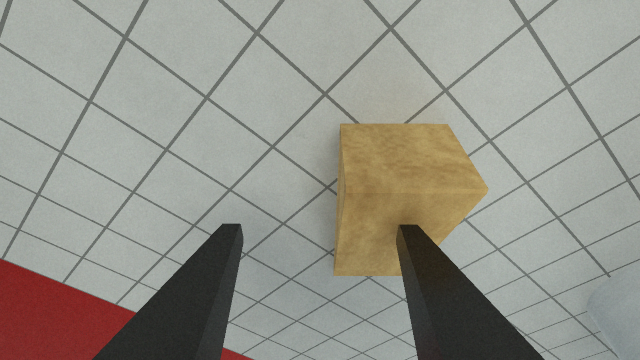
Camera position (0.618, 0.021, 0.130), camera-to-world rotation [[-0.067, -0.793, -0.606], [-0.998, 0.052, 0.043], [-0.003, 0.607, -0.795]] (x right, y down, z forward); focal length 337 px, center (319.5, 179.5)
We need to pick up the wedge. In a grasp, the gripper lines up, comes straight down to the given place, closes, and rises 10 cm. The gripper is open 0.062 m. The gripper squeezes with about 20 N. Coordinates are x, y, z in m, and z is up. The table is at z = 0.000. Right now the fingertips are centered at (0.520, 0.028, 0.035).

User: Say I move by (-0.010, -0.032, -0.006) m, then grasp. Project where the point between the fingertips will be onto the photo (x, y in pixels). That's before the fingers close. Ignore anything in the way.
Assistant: (394, 233)

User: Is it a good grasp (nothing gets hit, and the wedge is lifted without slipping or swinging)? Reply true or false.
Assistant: true

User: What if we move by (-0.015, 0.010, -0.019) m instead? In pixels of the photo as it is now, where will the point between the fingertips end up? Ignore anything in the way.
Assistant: (301, 226)

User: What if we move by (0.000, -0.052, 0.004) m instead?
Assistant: (454, 233)

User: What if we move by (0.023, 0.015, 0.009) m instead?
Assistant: (270, 204)

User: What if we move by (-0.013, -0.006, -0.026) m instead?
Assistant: (335, 211)

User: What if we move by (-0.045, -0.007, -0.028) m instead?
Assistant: (338, 251)

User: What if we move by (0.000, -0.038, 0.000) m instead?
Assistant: (415, 227)
